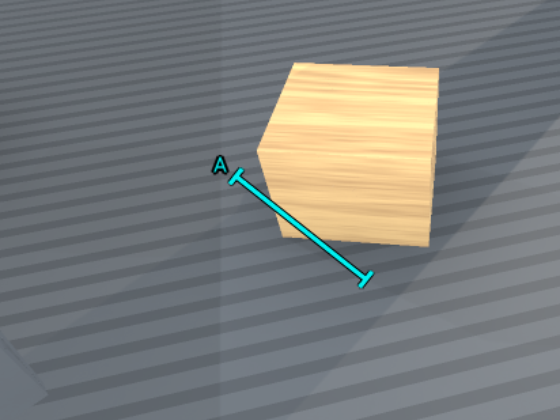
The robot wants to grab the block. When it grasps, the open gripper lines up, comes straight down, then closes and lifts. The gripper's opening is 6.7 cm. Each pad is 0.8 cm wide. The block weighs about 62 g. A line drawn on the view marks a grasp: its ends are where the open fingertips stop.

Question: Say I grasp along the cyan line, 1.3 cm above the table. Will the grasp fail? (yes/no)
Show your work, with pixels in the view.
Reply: Open fingertips: (236, 176) and (365, 279)
Way in: clear.
The fingers overlap it by 2.9 cm from their tips.
They meet a corner or a slope.
That's too steep for friction to hold.
Answer: yes
